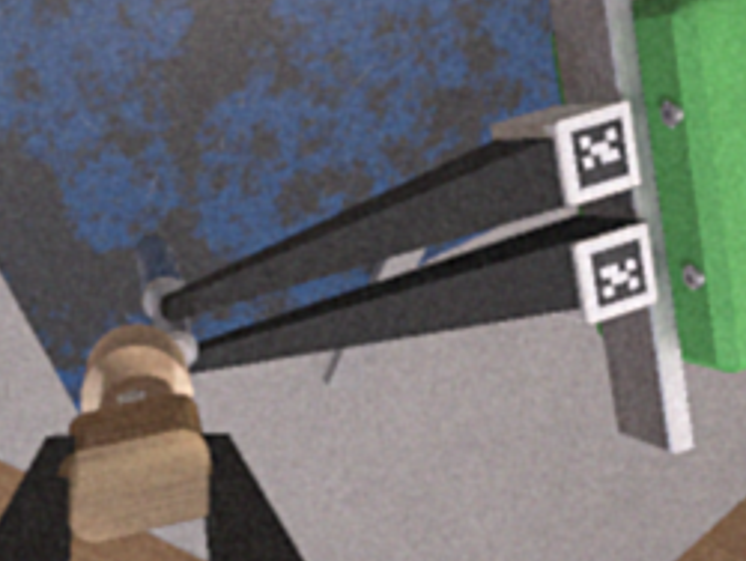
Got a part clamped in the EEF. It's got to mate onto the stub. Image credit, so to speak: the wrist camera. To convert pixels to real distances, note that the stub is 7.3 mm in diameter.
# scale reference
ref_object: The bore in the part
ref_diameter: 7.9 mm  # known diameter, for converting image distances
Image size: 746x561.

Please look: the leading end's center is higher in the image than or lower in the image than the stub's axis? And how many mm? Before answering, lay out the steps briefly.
Leading end at [137, 373], stub at [178, 351]
Gap along the axis ≈ 0.4 mm
Pushed straight on, it lands at [136, 373]
Its miss has a component of 20.8 px toward the bottom of the picture
Scale that way ≈ 5.16 px/mm
Offset = 20.8 / 5.16 = 4.0 mm
Answer: 4.0 mm lower
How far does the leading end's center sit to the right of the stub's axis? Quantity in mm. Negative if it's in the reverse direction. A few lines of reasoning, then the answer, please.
Leading end at [137, 373], stub at [178, 351]
Gap along the axis ≈ 0.4 mm
Pushed straight on, it lands at [136, 373]
Its miss has a component of 41.4 px to the left
Scale that way ≈ 5.29 px/mm
Offset = 41.4 / 5.29 = 7.8 mm
Answer: -7.8
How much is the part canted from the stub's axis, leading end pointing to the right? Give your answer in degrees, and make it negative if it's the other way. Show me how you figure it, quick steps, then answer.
Leading end at [137, 373]
50 mm back along its center line: [137, 445]
If it were straight, that would be at [143, 454]
The difference has a component of 6.2 px to the left
At about 6.8 px/mm, that's 6.2 / 6.8 = 0.9 mm
Its rear end leans asin(0.9 / 50) = 1° that way, so its leading end points to the right
Answer: 1
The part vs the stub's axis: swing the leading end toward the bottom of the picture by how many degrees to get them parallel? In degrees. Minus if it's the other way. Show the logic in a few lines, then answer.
Leading end at [137, 373]
50 mm back along its center line: [137, 445]
If it were straight, that would be at [143, 454]
The difference has a component of 8.1 px toward the top of the picture
At about 6.5 px/mm, that's 8.1 / 6.5 = 1.2 mm
Its rear end leans asin(1.2 / 50) = 1° that way, so its leading end points toward the bottom of the picture
Answer: -1
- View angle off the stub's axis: 13 degrees
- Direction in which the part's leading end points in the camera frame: [-0.03, -0.23, 0.97]
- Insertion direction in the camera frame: [-0.04, -0.25, 0.97]
